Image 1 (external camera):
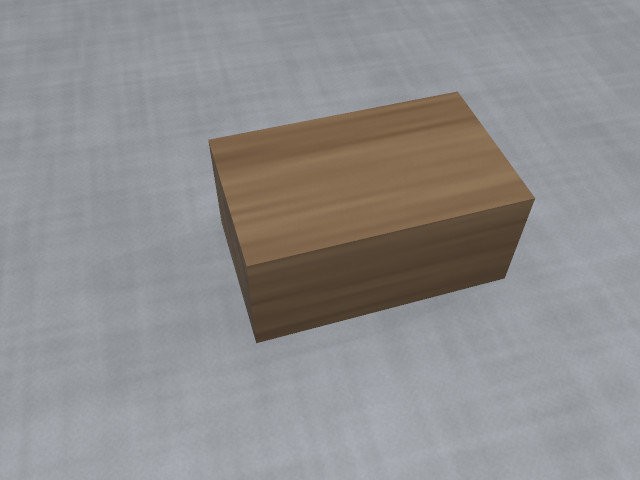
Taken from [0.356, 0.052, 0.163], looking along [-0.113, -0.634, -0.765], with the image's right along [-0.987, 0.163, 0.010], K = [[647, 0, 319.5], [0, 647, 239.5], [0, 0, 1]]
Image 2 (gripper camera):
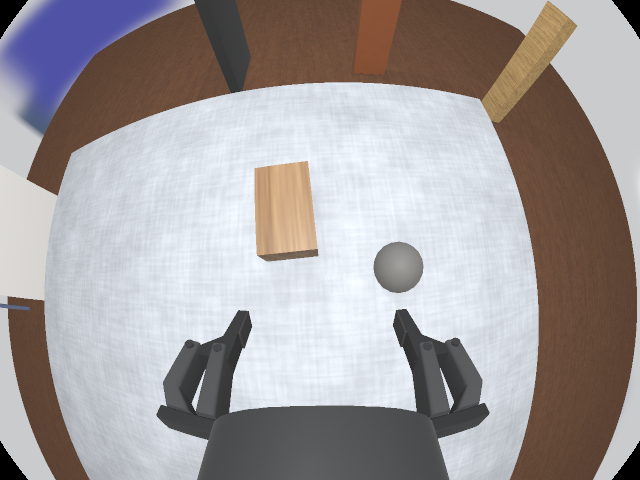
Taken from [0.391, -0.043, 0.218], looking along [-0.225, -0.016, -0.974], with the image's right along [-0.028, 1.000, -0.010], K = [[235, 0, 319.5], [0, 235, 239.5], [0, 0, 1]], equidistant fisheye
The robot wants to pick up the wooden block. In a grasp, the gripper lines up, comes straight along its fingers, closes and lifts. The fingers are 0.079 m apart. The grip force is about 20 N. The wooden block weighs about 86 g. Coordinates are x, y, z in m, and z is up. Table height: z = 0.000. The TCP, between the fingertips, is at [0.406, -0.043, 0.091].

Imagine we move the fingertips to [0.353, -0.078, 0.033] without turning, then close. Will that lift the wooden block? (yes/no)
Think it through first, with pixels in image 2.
Open fingertips: [234, 244] and [328, 244]
Their height above the table: 0.033 m
Way in: clear.
The fingers overlap it by 0.008 m from their tips.
Width at the pads: 0.049 m
Once gripped, the pads press on it head-on.
Weight: about 86 g
Center of mass: [286, 212]
The pads can hold that.
Answer: yes

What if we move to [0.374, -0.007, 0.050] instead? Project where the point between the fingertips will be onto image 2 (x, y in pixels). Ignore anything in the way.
[373, 270]

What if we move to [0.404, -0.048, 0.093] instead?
[312, 317]

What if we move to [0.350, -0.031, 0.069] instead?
[342, 230]

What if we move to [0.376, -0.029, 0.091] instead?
[347, 266]
